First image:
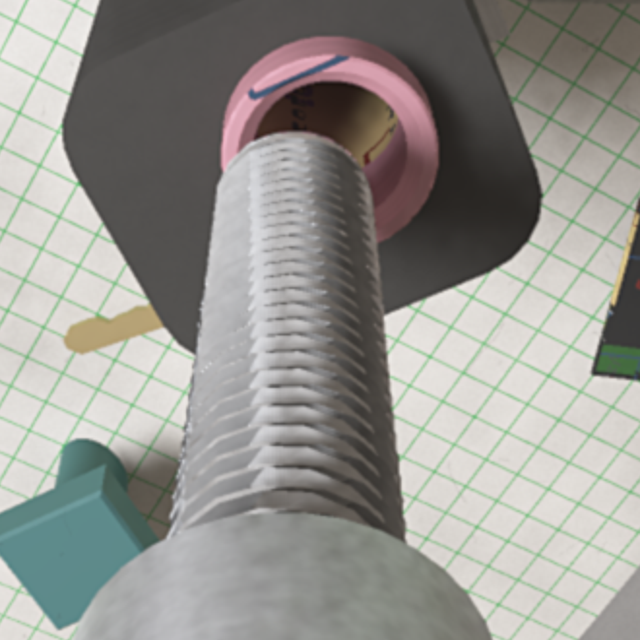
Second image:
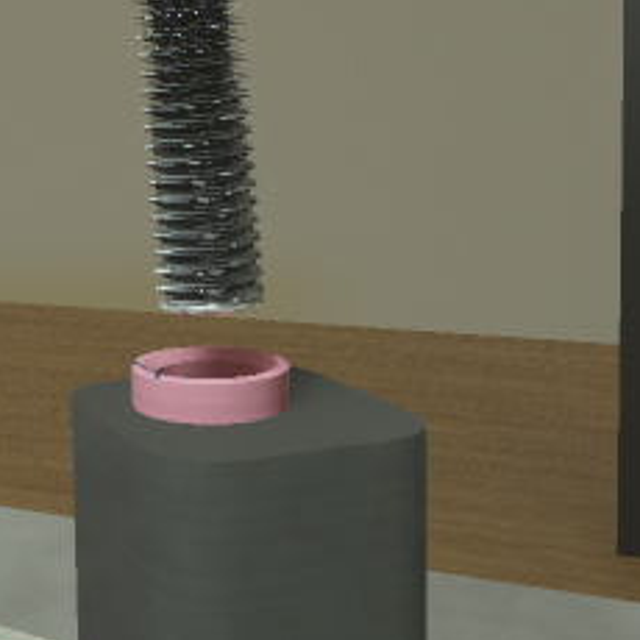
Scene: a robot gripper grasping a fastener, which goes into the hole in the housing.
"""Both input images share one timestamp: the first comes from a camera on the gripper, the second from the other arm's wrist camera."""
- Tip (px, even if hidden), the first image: (295,202)
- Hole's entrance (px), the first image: (330,159)
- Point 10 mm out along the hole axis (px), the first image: (333,191)
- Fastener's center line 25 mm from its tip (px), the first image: (293,287)
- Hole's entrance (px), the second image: (209,362)
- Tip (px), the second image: (211,303)
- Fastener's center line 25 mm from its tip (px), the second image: (200,166)
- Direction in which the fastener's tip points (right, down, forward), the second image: [0.09, 0.99, 0.12]
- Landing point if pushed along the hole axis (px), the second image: (212,369)
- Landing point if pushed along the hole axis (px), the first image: (293,162)
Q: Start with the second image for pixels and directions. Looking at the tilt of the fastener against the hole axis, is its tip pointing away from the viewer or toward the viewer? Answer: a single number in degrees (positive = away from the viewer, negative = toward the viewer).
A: 1
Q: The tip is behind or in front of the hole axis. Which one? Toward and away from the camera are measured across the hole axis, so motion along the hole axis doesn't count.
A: In front
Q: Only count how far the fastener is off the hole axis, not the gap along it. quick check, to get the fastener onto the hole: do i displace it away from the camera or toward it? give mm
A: away from the camera, 4.9 mm
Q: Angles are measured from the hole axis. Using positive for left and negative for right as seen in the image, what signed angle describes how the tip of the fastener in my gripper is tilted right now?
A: -3°
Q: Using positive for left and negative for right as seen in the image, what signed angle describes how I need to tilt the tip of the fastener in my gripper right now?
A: 3°
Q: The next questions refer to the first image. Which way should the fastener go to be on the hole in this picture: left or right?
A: right
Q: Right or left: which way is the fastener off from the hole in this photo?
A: It's off to the left.
